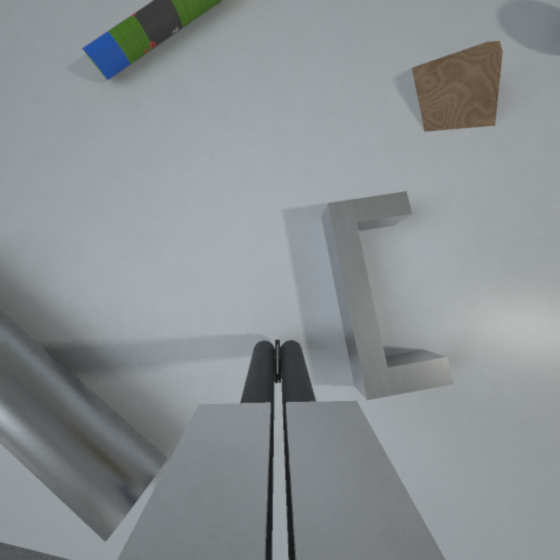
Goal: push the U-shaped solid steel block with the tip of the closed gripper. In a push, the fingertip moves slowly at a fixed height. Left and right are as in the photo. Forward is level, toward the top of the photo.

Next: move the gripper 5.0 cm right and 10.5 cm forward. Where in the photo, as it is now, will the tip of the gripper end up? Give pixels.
(358, 174)

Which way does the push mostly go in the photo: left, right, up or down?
up

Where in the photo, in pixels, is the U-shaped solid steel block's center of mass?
(367, 292)

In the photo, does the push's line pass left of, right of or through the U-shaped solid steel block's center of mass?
Left of it

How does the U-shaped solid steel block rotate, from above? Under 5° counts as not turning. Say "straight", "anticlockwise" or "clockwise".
clockwise

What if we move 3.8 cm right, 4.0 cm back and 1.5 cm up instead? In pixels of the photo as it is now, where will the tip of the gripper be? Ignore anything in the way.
(357, 444)

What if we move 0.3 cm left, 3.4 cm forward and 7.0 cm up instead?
(267, 272)

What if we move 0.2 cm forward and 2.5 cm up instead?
(277, 357)
